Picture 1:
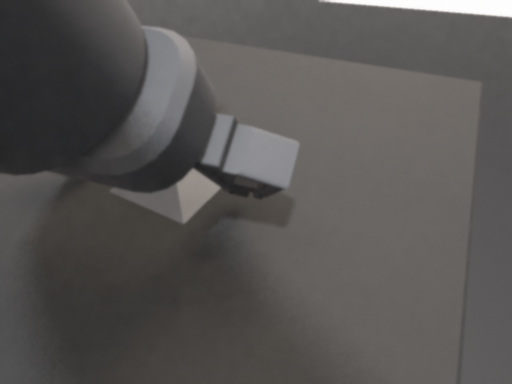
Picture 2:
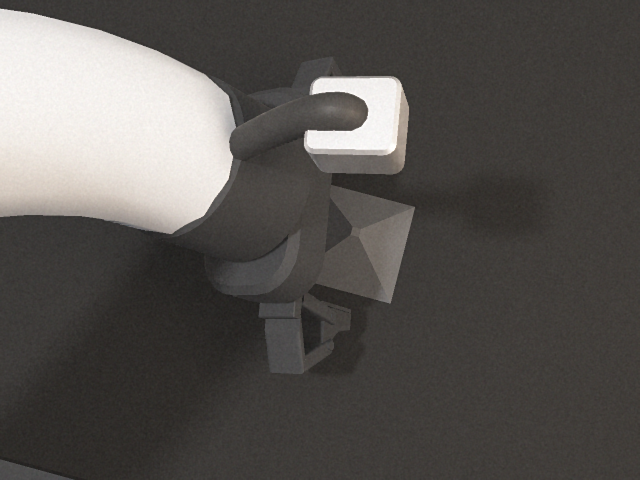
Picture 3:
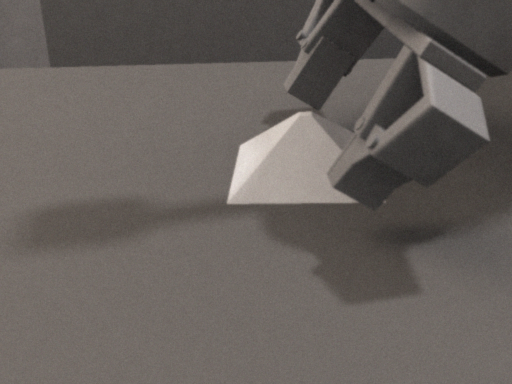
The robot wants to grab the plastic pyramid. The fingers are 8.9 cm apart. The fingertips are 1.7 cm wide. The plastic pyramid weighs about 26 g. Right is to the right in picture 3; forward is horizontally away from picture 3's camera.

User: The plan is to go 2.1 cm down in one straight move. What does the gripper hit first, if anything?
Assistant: The table
